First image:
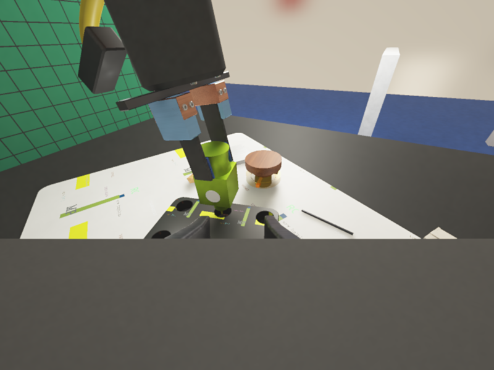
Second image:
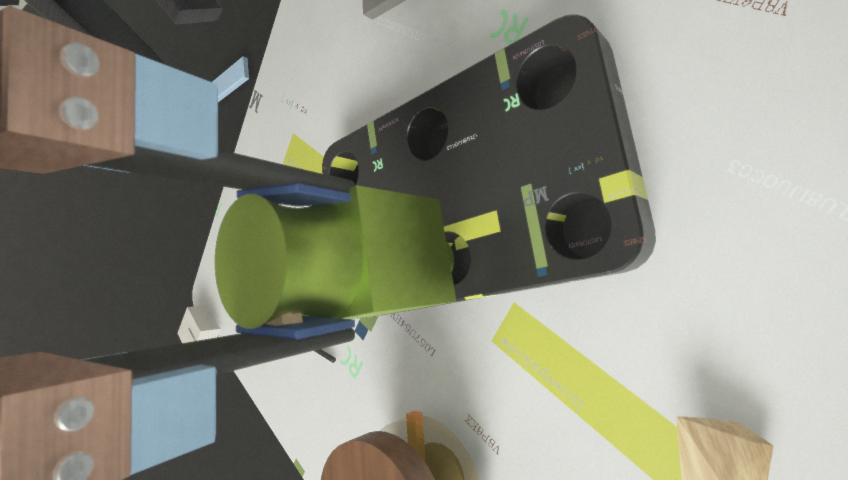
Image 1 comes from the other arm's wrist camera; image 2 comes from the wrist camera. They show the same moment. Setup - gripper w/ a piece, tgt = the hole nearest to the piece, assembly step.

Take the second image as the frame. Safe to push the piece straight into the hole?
Yes. It's lined up and straight, so slide it straight in.
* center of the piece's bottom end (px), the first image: (221, 205)
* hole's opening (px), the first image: (222, 211)
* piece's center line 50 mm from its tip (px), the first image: (216, 173)
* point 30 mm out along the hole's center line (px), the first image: (219, 193)
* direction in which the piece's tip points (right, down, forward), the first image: [0.04, 0.80, 0.60]
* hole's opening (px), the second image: (447, 258)
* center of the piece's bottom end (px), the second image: (434, 260)
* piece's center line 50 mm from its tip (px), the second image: (337, 260)
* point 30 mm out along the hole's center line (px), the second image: (398, 258)
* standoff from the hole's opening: 8.9 mm
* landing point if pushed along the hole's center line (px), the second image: (447, 260)
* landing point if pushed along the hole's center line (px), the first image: (222, 210)
